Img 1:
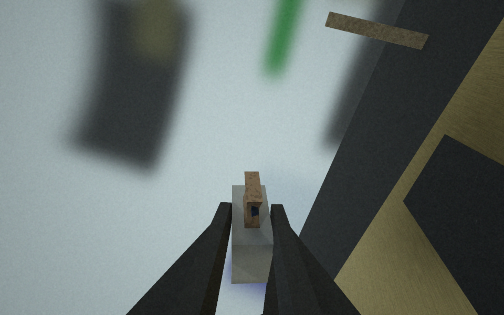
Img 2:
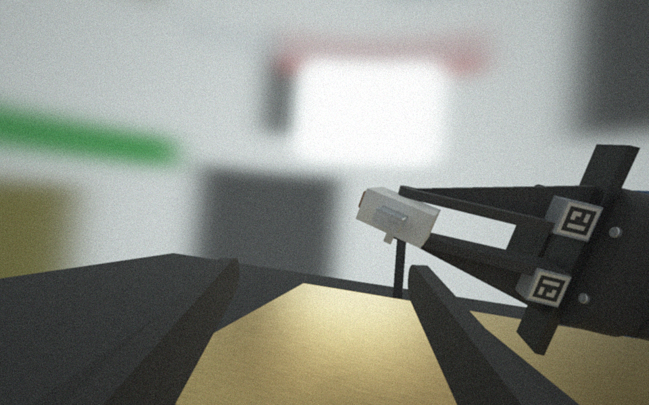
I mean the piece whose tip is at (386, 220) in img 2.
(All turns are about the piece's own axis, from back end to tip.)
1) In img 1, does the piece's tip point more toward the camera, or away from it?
away
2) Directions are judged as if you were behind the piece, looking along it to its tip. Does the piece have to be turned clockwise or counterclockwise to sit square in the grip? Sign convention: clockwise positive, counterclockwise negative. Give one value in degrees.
5
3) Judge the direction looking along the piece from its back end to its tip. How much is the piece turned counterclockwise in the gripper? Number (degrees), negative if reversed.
5
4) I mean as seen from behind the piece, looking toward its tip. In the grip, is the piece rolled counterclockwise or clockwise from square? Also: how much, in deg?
counterclockwise, 5 degrees
